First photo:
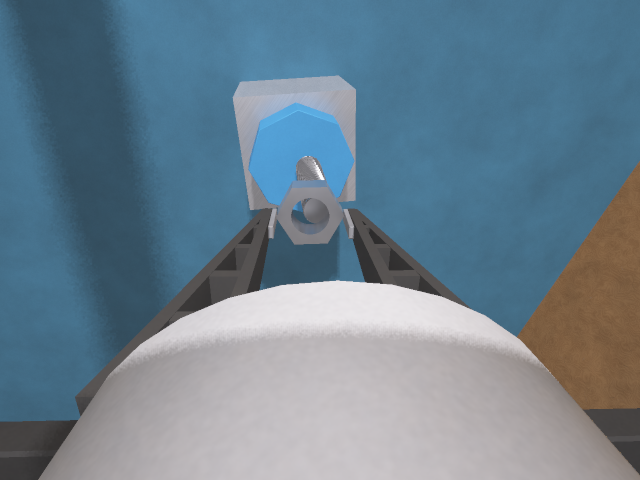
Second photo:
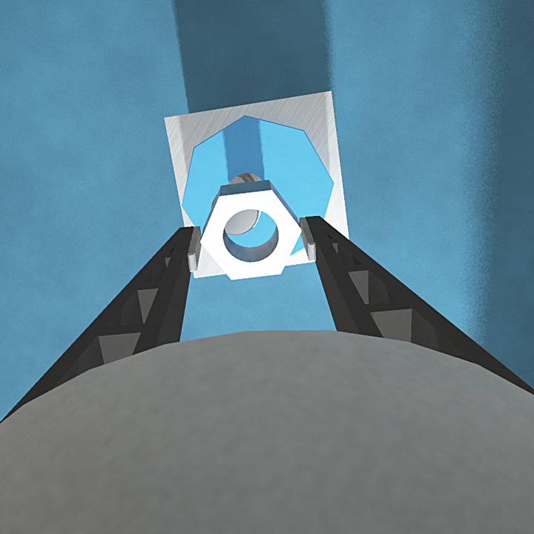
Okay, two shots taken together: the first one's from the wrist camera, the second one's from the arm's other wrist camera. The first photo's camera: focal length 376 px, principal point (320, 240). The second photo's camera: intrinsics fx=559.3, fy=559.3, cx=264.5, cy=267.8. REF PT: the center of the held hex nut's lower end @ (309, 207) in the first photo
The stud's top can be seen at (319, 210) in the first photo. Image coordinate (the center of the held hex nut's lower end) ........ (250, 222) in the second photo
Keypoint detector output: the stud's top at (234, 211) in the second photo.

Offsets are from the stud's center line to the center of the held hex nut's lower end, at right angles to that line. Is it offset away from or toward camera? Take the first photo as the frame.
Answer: Toward
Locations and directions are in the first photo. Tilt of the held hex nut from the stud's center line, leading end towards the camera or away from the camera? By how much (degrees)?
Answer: Away, 9°
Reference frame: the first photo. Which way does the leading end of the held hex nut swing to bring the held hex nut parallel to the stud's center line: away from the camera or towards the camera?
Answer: Towards
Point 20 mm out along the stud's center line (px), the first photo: (324, 230)
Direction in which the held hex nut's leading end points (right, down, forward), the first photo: [-0.04, -0.37, 0.93]
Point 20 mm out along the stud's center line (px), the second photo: (227, 222)
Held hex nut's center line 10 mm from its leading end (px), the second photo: (250, 232)
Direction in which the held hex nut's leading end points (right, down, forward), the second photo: [-0.04, -0.37, 0.93]
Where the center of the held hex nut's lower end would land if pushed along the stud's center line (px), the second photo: (250, 220)
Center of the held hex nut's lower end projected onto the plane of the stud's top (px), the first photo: (309, 204)
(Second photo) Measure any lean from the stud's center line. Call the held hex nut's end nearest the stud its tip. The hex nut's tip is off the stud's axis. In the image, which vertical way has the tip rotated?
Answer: Up
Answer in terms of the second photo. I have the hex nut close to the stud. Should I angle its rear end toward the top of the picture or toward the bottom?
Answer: Top
